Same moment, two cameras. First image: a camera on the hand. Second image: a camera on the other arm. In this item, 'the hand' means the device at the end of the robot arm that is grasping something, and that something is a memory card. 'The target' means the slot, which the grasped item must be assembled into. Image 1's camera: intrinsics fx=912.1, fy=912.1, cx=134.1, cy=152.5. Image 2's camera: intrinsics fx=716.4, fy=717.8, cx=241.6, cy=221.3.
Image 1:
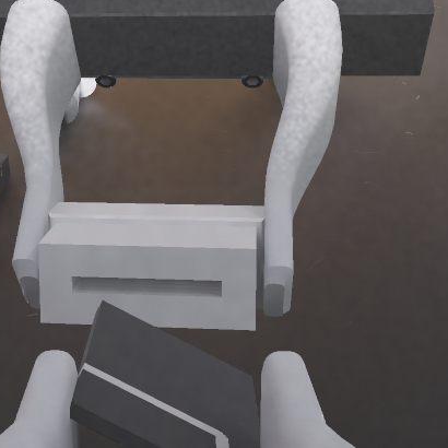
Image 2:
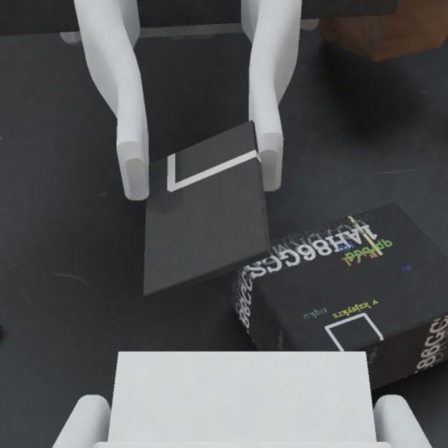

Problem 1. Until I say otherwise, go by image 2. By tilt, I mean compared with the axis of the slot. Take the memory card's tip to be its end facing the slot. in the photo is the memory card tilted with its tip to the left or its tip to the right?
right

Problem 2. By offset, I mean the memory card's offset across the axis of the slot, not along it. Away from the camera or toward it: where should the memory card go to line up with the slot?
Toward it

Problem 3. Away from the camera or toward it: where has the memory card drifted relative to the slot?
Away from it

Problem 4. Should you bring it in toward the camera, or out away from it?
In toward the camera

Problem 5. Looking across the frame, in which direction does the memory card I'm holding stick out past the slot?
To the left.

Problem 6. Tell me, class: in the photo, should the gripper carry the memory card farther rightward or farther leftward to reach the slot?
It should carry it farther rightward.

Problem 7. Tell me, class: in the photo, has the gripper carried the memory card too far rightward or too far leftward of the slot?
It has carried it too far leftward.
